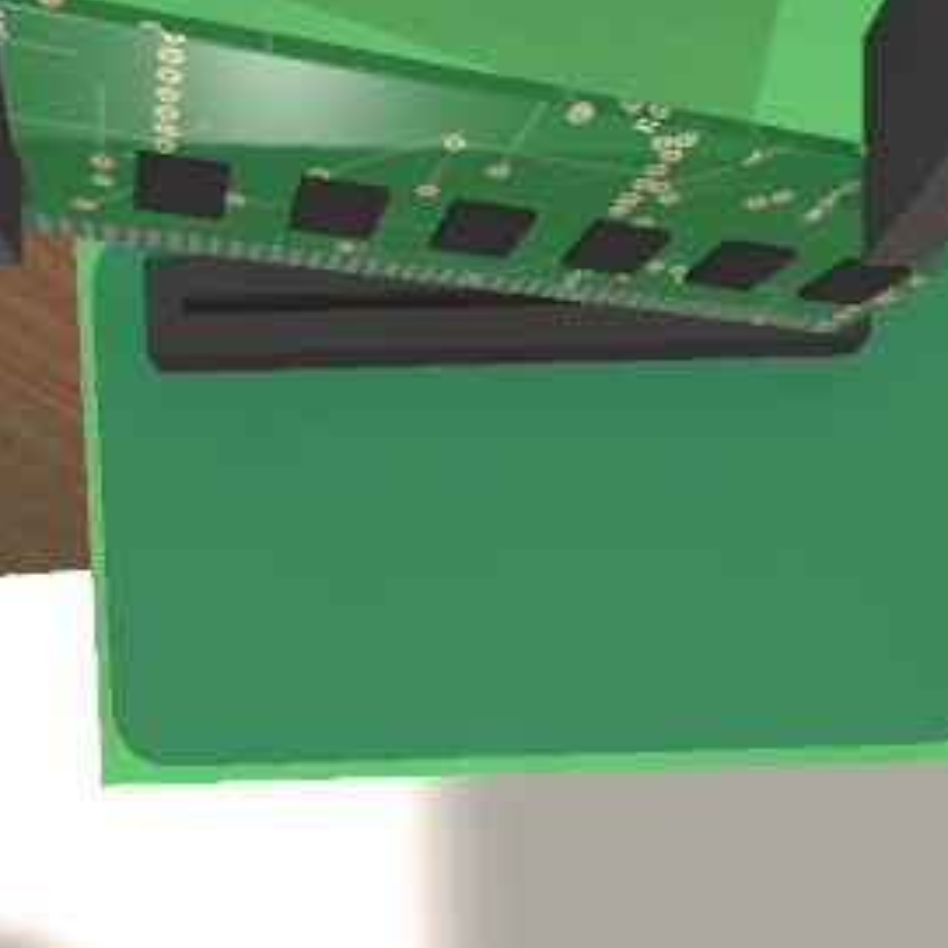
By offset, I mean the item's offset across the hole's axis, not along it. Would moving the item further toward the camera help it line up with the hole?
No

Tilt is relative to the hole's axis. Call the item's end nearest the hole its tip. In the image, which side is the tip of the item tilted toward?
Left

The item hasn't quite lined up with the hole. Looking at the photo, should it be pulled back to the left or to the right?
It should be pulled back to the right.
